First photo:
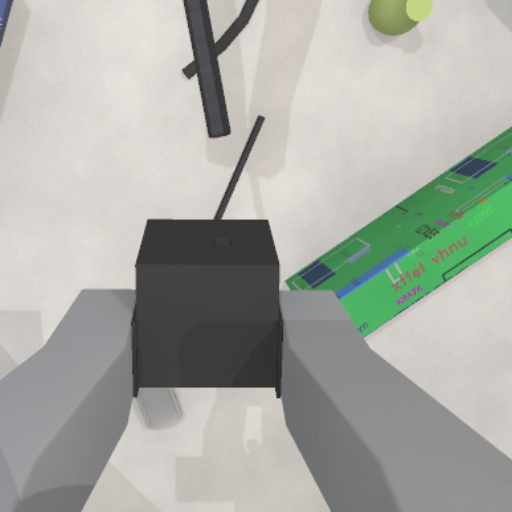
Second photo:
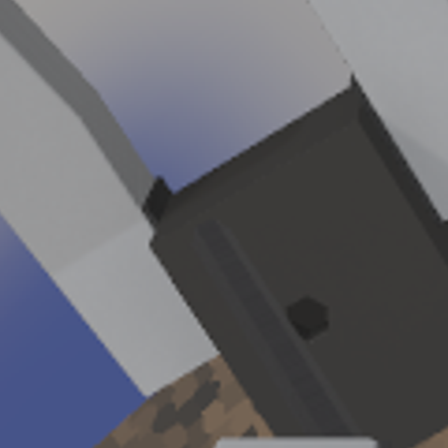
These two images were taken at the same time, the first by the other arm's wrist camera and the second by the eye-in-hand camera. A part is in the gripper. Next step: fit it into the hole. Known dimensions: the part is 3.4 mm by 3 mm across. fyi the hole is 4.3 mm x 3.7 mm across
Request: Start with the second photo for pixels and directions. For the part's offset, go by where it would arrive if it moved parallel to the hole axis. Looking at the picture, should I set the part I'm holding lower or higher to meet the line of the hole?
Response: lower
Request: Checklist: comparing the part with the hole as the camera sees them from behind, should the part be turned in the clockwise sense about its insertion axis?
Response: No
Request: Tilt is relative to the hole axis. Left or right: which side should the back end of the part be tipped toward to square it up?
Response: Left
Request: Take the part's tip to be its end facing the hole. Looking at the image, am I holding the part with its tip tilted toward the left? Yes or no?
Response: Yes
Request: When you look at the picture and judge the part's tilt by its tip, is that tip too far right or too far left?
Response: The tip is too far left.
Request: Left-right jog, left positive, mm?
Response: -6.7 mm
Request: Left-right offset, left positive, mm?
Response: 6.7 mm
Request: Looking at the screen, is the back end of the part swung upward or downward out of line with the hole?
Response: downward
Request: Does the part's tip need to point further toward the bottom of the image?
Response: Yes
